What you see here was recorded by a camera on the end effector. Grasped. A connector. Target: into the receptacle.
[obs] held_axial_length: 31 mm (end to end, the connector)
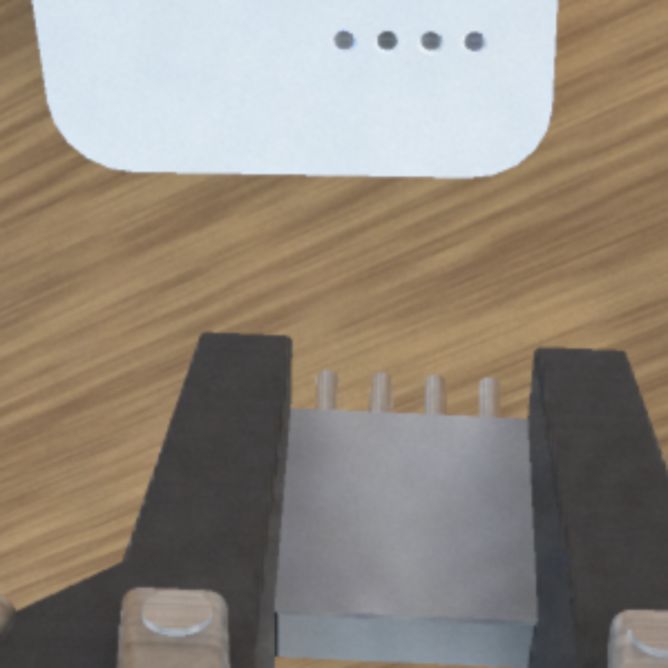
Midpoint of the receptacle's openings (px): (408, 42)
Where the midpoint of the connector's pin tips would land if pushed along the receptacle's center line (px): (434, 86)
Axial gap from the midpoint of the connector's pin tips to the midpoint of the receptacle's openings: 58.0 mm
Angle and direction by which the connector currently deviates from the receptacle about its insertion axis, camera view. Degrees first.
4° clockwise
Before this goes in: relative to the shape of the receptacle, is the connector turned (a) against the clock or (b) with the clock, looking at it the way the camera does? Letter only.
b
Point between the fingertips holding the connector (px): (407, 446)
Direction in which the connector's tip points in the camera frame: [0.03, -0.72, 0.70]
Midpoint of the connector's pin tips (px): (408, 381)
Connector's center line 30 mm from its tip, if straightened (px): (388, 603)
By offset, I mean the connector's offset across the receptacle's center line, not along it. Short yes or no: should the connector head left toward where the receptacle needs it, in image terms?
Yes
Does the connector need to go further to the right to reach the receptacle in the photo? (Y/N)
N
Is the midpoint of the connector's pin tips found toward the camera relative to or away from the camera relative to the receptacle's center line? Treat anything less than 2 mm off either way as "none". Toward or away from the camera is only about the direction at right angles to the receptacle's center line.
Away
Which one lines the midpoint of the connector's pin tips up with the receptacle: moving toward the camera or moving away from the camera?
Toward
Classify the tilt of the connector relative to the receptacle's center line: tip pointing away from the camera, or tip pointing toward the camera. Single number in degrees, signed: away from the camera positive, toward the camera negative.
-6
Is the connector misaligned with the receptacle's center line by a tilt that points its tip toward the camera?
Yes
